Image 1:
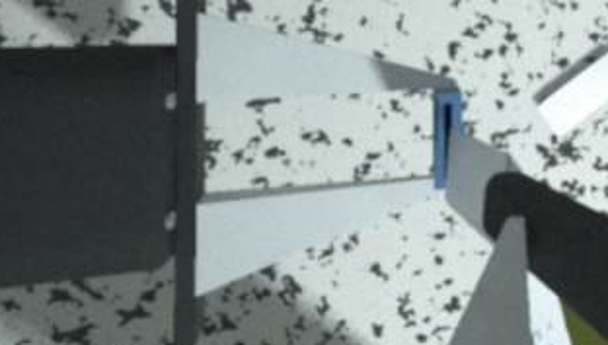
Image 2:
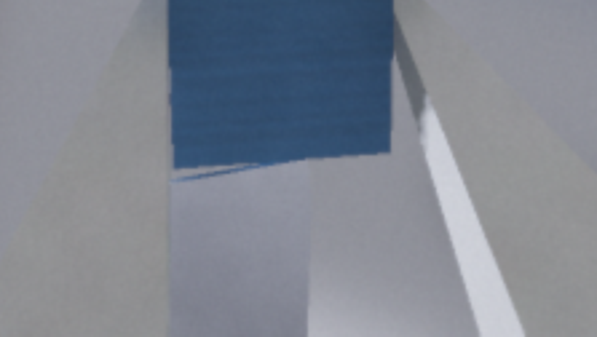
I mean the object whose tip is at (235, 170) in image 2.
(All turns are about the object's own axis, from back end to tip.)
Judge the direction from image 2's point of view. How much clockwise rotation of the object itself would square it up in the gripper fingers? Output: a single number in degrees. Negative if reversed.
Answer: 6
